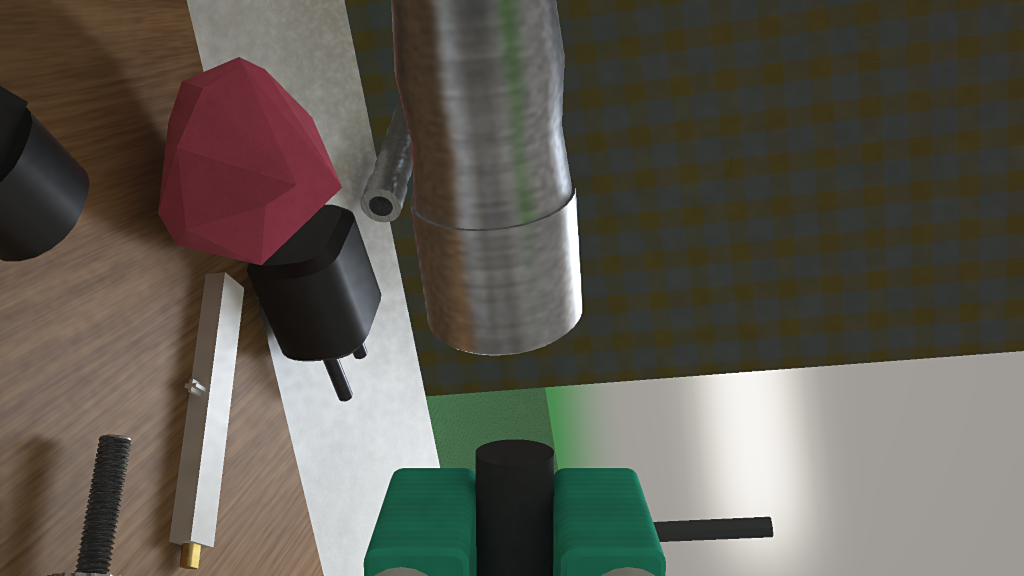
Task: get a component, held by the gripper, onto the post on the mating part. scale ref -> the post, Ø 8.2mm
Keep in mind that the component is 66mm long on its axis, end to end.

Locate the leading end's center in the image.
[505, 313]
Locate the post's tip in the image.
[514, 452]
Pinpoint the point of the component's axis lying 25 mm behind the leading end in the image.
[479, 59]
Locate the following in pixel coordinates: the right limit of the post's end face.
[554, 451]
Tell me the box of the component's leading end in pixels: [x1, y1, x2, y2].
[428, 275, 581, 357]
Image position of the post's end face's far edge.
[514, 439]
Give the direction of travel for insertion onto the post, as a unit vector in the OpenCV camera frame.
[0.00, 0.99, 0.17]
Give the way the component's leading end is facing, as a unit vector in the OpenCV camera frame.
[0.08, 0.86, 0.50]
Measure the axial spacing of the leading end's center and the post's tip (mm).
15 mm
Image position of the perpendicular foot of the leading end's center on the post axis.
[514, 306]
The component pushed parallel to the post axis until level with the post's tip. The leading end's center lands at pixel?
[505, 464]
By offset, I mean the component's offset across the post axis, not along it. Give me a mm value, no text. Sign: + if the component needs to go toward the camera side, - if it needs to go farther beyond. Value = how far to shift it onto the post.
-4
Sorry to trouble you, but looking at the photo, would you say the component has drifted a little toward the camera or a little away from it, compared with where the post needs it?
toward
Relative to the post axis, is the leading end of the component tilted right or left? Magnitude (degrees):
Right, 5 degrees
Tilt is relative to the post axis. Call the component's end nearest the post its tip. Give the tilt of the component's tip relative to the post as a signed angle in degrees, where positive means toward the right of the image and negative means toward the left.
+5°
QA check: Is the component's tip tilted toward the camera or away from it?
The tip is tilted 21° away from the camera.
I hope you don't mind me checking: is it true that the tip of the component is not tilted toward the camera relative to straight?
Yes
